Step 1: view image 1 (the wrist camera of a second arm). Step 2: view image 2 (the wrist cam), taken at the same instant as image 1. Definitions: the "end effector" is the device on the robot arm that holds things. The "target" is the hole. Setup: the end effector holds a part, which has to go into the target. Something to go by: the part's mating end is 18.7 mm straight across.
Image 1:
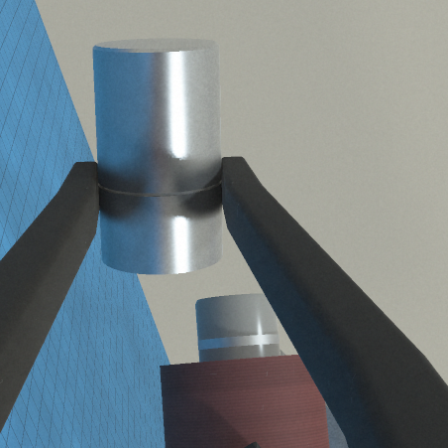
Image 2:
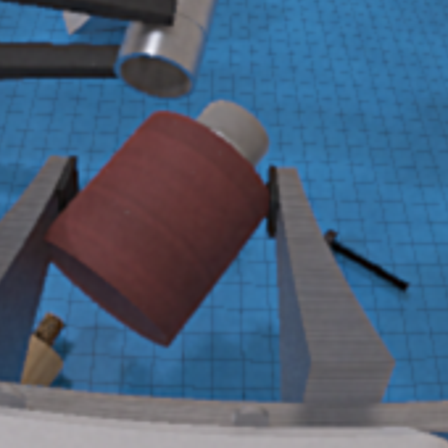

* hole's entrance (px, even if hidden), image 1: [162, 255]
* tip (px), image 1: [234, 297]
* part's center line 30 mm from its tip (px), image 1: [245, 430]
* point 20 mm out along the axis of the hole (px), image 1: [165, 348]
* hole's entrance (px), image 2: [154, 77]
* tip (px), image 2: [239, 127]
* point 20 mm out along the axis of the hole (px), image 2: [136, 137]
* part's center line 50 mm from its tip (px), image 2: [112, 282]
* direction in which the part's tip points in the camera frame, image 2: [0.58, -0.71, 0.41]
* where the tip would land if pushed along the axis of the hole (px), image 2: [252, 65]
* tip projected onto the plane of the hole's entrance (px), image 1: [233, 218]

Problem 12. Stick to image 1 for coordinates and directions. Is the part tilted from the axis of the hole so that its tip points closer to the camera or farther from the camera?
farther

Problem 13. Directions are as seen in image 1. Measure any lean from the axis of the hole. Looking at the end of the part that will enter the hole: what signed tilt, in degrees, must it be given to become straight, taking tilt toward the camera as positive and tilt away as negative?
24°

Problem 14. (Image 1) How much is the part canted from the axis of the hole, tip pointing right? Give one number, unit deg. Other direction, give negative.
-3

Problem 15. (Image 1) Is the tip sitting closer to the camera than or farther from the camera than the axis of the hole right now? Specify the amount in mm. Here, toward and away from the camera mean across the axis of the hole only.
farther, 27 mm

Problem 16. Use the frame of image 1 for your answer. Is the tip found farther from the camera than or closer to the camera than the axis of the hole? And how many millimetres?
farther, 27 mm

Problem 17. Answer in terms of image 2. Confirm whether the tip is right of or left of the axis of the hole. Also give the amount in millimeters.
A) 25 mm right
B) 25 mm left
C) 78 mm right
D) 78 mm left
A

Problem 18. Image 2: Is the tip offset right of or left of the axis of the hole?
right
